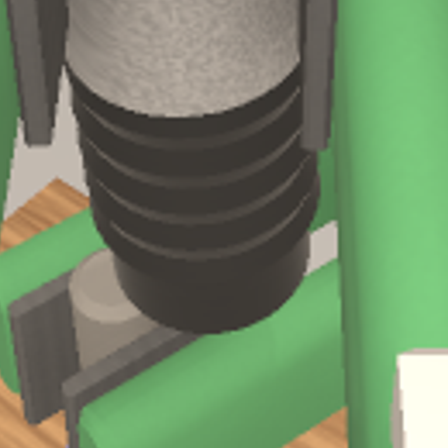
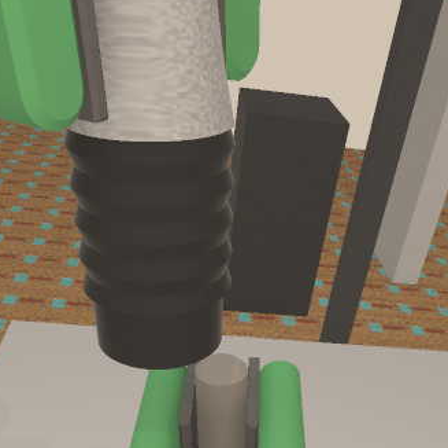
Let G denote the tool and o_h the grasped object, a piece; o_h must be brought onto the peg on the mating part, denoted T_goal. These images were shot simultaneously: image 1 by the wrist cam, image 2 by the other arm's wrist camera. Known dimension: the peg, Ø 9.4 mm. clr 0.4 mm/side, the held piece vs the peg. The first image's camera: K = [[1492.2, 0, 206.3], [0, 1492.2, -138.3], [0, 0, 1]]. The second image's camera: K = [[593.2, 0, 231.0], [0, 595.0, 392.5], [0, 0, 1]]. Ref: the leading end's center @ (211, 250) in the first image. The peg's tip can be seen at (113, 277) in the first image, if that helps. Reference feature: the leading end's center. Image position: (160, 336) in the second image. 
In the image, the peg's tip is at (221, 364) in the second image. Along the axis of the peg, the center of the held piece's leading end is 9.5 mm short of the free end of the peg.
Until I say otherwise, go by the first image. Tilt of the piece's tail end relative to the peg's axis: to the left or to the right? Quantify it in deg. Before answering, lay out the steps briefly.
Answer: Leading end at (211, 250)
30 mm back along its center line: (188, 33)
If it were straight, that would be at (202, 33)
The difference has a component of 14.0 px to the left
At about 11.71 px/mm, that's 14.0 / 11.71 = 1.2 mm
Its tail end leans asin(1.2 / 30) = 2° that way, so its leading end points to the right
So: left, 2°
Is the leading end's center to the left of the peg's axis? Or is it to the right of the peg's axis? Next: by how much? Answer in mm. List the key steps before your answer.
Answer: Leading end at (211, 250), peg at (113, 277)
Gap along the axis ≈ 9.5 mm
Pushed straight on, it lands at (214, 307)
Its miss has a component of 98.0 px to the right
Scale that way ≈ 9.72 px/mm
Offset = 98.0 / 9.72 = 10.1 mm
So: right, 10.1 mm
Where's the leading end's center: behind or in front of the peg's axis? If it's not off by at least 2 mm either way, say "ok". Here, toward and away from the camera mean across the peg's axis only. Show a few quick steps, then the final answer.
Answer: The first image: leading end at (211, 250), peg at (113, 277)
The second image: leading end at (160, 336), peg at (221, 364)
Let g be the gap along the axis, d the offset away from the first image's camera, and s the offset to the right in the first image
s ≈ 10.1 mm
In the first image it looks 1.2 mm out along the axis: 0.59 g + 0.81 d - 0.04 s = 1.2
In the second image it looks 4.4 mm out along the axis: 0.82 g - 0.31 d - 0.48 s = 4.4
Solving: g = 9.4 mm, d = -4.9 mm
So: in front
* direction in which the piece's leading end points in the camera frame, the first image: [0.07, 0.78, 0.62]
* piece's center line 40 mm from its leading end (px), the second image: (146, 42)
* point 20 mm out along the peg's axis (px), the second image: (220, 257)
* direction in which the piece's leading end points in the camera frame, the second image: [-0.03, 0.81, 0.59]
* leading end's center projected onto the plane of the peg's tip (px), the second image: (164, 385)
